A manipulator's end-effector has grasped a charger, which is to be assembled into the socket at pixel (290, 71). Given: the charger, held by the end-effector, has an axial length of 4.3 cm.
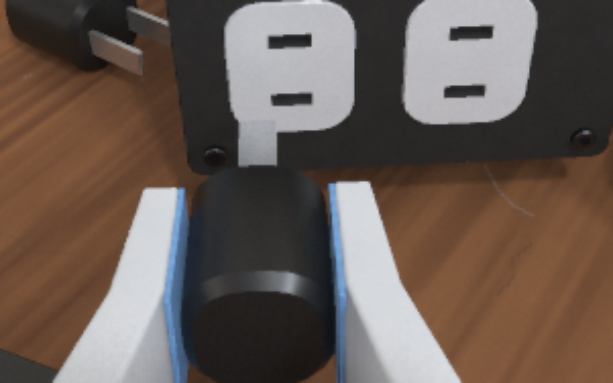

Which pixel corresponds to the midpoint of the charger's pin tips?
[259, 152]
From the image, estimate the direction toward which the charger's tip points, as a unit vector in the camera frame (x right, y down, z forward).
[-0.03, -0.58, 0.81]
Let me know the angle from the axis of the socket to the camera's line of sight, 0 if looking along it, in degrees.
36
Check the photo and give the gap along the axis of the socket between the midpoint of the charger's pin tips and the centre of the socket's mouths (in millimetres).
10.0
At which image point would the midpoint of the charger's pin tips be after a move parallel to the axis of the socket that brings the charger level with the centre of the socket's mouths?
[259, 116]
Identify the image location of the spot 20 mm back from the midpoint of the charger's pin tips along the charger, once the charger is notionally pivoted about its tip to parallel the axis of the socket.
[260, 234]
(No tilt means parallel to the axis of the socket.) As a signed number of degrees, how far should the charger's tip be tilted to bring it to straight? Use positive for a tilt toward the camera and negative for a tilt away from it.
+4°
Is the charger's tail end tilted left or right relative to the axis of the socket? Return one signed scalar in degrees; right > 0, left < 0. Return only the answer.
0
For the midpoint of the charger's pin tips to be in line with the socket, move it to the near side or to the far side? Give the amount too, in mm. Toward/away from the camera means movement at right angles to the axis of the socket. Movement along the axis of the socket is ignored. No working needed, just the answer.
10.1 mm to the near side
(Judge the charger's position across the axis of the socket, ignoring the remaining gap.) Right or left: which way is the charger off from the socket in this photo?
It's off to the left.
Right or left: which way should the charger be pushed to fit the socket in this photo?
It should be pushed to the right.
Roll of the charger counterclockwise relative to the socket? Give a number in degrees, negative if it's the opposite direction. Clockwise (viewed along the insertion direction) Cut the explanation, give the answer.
-1
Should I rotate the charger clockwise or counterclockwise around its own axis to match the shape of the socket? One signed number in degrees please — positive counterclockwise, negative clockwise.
1
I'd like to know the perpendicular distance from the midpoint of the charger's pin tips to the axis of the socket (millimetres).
11.8
